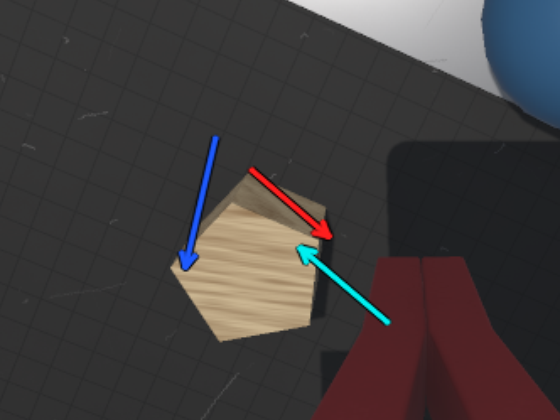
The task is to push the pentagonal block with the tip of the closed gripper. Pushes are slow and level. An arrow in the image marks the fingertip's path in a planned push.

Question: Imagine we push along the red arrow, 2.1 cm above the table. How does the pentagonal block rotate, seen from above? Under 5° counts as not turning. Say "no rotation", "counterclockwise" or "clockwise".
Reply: clockwise
